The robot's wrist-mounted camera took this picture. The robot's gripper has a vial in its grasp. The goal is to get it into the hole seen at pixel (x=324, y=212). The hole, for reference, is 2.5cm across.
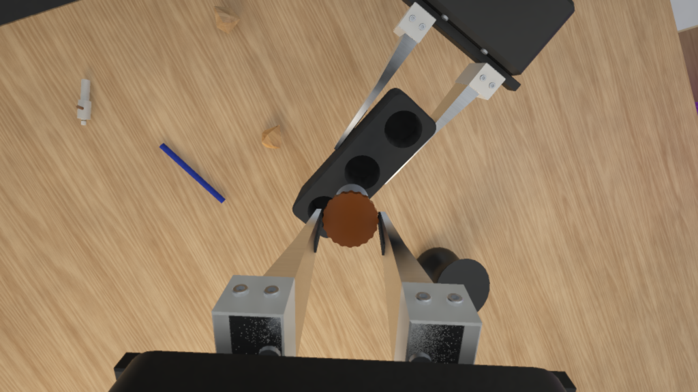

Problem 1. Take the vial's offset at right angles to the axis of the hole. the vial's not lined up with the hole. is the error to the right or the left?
to the right
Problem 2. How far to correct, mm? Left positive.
17 mm
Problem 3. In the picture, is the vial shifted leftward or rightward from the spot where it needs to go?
It's shifted rightward.
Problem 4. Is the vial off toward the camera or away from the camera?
toward the camera
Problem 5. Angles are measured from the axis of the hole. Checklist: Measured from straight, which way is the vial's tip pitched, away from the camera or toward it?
The tip is pitched 12.5° away from the camera.
